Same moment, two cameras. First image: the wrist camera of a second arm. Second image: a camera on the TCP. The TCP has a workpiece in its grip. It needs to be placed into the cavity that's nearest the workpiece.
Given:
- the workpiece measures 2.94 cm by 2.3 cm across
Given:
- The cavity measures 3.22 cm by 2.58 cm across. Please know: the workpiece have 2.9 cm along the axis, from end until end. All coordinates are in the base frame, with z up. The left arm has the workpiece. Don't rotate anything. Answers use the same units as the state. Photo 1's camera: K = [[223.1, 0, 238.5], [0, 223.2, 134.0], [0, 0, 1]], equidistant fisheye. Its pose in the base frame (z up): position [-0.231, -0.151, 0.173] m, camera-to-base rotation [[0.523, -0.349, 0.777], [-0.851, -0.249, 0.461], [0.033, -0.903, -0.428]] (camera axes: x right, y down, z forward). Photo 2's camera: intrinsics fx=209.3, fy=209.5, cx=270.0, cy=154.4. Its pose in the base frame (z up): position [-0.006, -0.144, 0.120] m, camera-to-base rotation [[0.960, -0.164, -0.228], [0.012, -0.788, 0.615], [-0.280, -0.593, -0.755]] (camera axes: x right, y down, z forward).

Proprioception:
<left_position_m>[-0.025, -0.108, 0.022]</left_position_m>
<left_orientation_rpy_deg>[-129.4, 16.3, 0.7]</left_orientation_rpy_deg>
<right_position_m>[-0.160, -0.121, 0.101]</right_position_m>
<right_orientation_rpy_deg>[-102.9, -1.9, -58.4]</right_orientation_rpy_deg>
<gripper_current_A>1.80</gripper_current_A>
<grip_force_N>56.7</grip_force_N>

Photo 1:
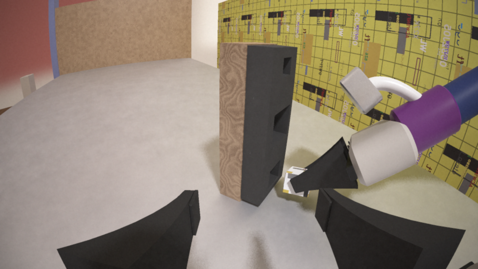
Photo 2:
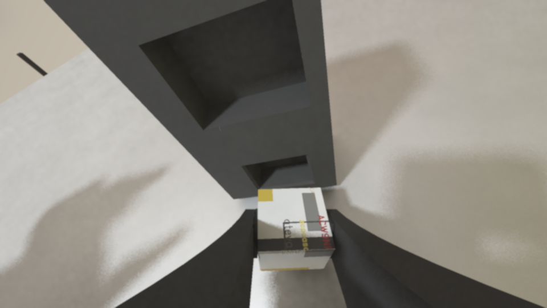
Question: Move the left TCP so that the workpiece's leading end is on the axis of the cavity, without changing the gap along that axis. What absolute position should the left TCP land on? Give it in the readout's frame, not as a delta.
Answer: [-0.028, -0.108, 0.024]

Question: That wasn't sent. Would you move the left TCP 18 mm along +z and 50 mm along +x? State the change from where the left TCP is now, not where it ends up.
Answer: [0.050, 0.000, 0.018]
